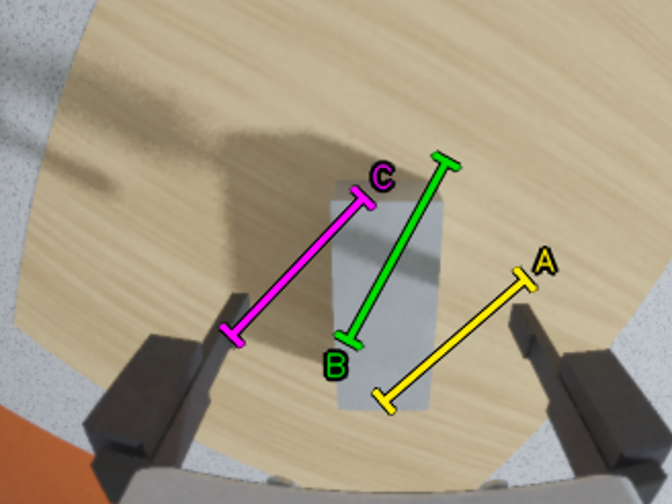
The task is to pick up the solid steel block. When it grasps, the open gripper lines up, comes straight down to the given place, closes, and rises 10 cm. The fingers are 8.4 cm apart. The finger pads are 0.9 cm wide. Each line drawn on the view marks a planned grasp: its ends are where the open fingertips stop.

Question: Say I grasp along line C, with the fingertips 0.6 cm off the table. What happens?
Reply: A finger hits the solid steel block on the way in.
